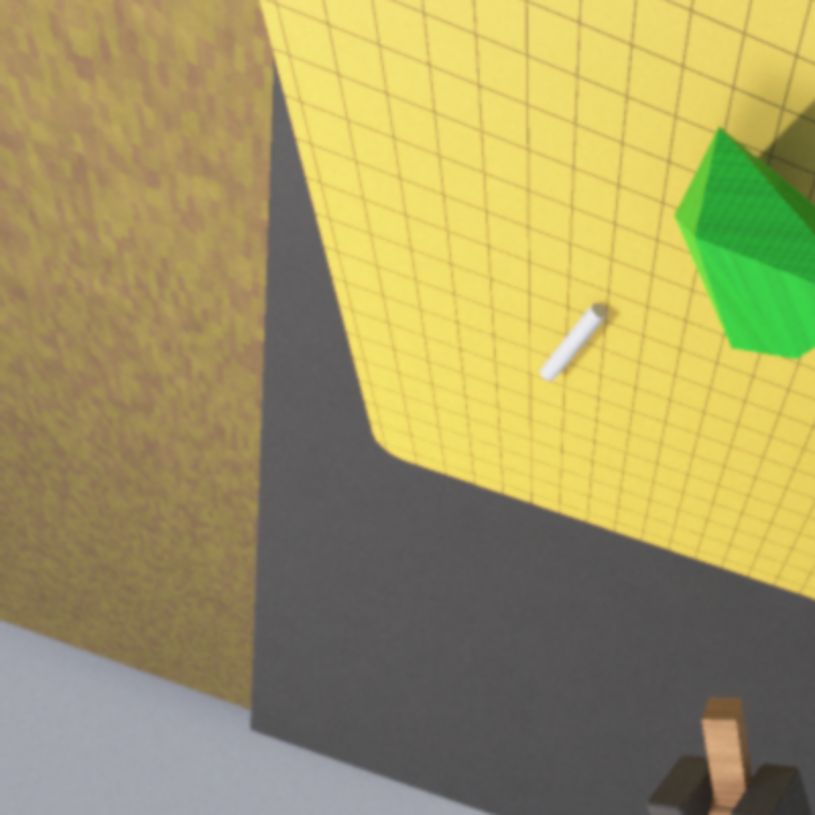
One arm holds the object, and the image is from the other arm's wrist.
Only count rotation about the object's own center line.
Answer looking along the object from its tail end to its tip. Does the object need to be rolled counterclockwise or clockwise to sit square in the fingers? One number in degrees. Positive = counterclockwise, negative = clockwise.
16
